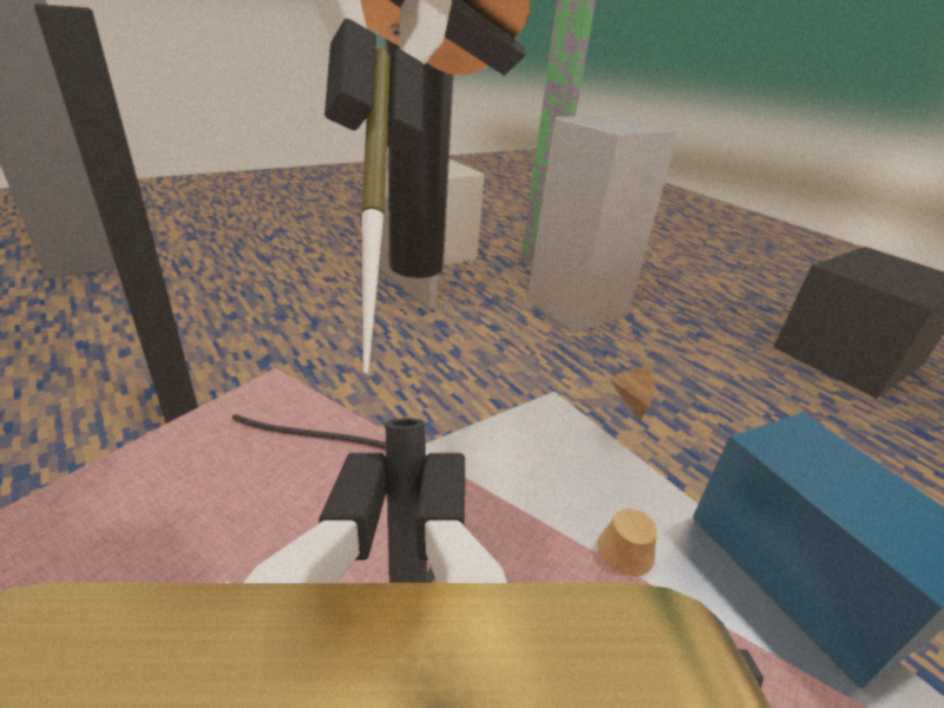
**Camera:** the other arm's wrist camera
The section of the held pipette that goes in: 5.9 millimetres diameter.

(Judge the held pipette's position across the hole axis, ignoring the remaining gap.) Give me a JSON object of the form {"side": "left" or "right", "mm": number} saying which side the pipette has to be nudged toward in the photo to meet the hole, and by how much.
{"side": "right", "mm": 10.1}
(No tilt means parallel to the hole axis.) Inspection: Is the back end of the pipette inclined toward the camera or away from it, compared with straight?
The back end is inclined 26° away from the camera.
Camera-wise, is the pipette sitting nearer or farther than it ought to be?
nearer
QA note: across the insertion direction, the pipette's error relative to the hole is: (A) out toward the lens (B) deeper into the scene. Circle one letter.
A
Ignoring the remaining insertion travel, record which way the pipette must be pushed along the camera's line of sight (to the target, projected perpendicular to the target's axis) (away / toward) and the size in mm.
Away, 5.0 mm
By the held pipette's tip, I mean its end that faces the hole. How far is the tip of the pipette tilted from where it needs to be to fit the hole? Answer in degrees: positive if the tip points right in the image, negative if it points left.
-3°
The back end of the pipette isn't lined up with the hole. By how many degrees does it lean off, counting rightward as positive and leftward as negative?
+3°
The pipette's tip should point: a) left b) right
b
